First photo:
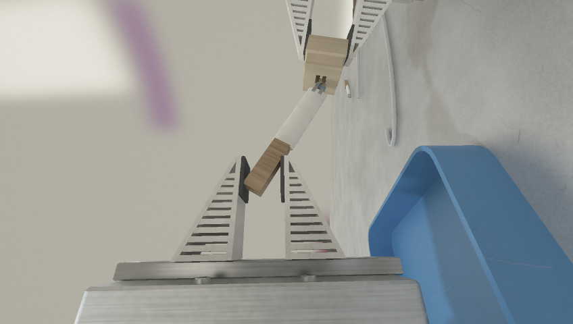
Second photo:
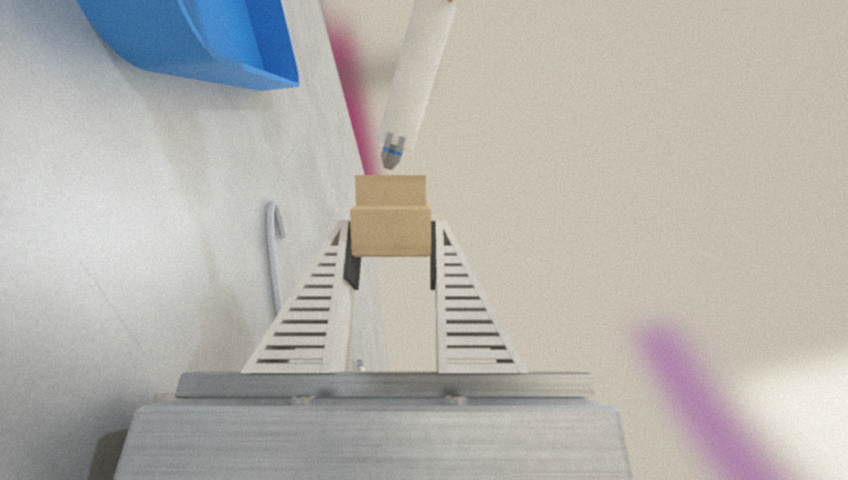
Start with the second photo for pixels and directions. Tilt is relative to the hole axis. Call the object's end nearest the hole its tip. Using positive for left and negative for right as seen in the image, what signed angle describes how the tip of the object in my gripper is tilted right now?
17.7°
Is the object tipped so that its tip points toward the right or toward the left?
Its tip points toward the left.
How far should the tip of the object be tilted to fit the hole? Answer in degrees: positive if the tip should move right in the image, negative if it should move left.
+17.7°
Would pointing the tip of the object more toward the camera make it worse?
No
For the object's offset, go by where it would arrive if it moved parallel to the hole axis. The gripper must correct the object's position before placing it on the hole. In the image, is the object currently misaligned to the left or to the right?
To the left
